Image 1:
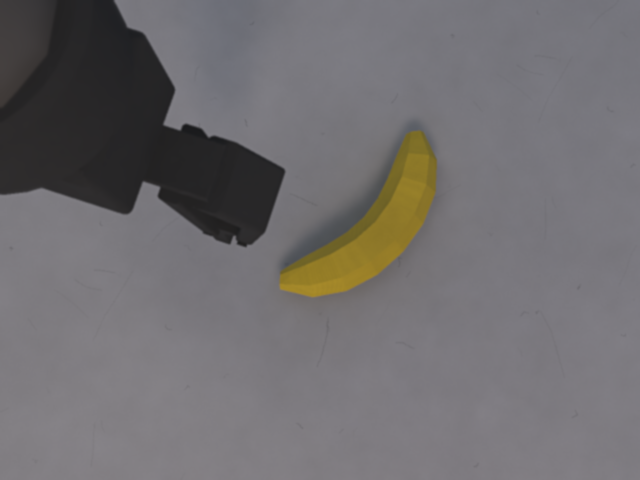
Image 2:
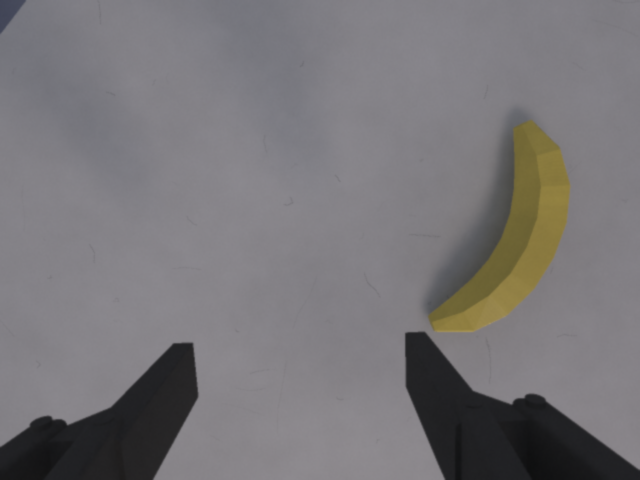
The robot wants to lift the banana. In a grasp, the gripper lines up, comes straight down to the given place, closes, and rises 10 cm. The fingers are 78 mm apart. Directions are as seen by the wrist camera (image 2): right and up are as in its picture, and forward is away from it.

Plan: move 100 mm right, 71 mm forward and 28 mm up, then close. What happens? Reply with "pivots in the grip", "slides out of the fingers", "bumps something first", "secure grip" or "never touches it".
secure grip
